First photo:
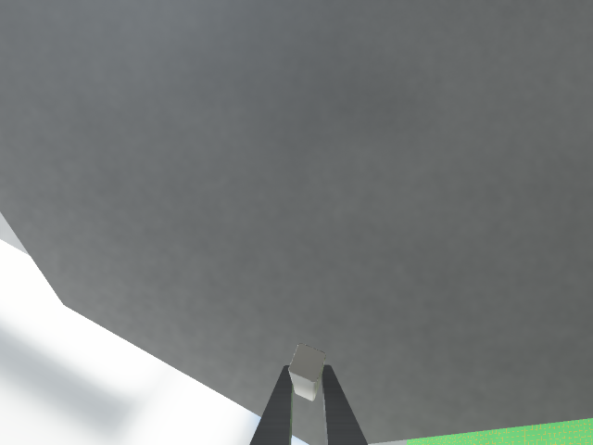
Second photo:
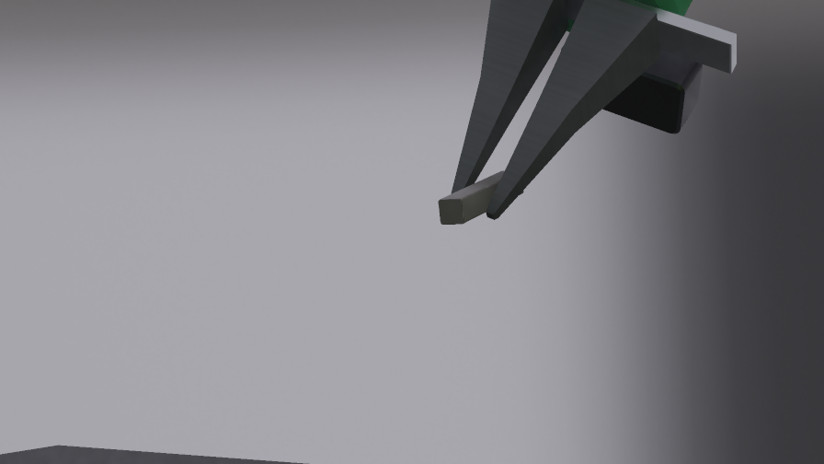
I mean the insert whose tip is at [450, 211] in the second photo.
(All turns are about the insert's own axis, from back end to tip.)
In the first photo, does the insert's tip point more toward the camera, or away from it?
Away
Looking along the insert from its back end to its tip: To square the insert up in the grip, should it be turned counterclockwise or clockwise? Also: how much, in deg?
Counterclockwise, 23 degrees
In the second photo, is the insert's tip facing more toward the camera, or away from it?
Toward
